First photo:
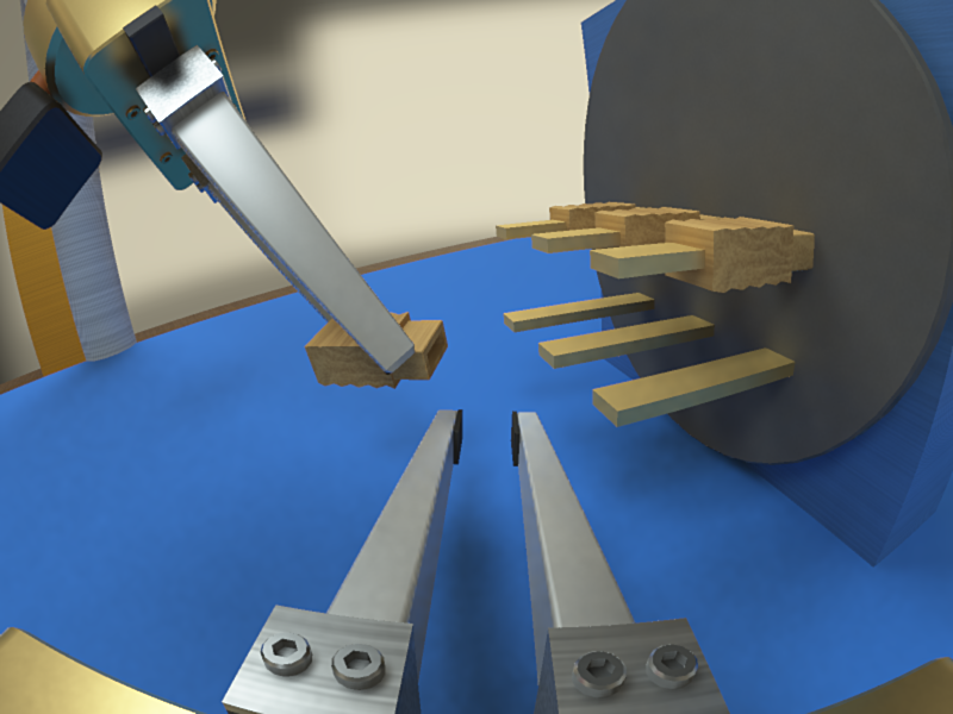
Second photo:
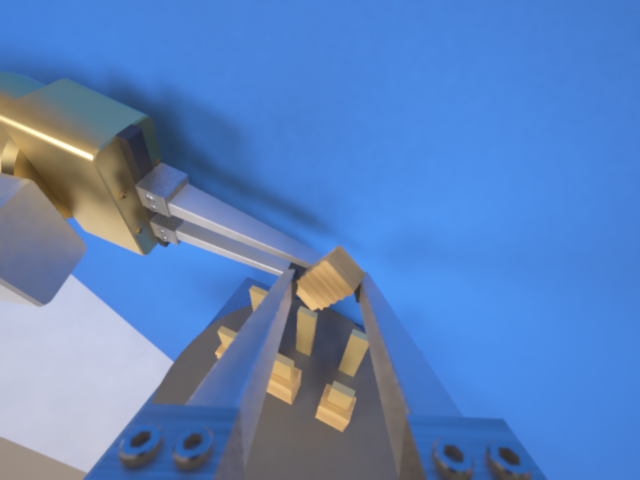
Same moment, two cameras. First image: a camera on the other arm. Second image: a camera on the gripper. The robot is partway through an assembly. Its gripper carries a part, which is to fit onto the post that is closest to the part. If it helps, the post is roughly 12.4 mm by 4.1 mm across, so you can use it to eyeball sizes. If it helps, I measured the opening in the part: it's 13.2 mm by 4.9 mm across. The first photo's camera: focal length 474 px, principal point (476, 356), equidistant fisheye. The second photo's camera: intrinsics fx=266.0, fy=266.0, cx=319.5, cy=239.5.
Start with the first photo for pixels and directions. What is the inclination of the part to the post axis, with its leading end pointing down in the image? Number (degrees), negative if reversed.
10

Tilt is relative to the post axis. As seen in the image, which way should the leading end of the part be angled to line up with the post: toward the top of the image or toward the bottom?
top

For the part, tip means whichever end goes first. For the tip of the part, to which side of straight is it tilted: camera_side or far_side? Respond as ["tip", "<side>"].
["tip", "camera_side"]

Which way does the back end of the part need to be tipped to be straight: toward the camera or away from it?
The back end needs to be tipped toward the camera.

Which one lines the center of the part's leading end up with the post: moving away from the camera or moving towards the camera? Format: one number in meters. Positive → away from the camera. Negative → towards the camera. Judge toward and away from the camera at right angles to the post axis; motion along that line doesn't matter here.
0.0020

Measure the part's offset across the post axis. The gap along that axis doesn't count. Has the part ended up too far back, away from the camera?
No

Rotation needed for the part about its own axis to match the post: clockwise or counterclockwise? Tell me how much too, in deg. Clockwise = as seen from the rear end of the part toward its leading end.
11 degrees counterclockwise

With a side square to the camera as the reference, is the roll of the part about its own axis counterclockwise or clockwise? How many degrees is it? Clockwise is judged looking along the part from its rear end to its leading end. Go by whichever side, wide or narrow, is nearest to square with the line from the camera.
32 degrees clockwise
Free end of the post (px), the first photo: (545, 355)
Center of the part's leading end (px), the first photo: (436, 349)
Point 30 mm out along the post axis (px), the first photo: (447, 373)
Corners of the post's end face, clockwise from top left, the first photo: (538, 342), (553, 355), (554, 369), (538, 355)
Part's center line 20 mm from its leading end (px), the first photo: (373, 349)
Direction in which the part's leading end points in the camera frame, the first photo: [0.96, 0.01, -0.29]
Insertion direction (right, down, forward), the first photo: [0.97, -0.18, 0.19]
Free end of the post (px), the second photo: (307, 312)
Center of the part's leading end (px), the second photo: (306, 293)
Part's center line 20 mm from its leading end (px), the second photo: (325, 280)
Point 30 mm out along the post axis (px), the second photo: (310, 284)
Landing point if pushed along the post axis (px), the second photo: (303, 322)
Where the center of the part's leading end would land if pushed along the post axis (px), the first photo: (543, 330)

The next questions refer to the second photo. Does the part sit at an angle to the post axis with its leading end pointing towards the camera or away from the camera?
Away
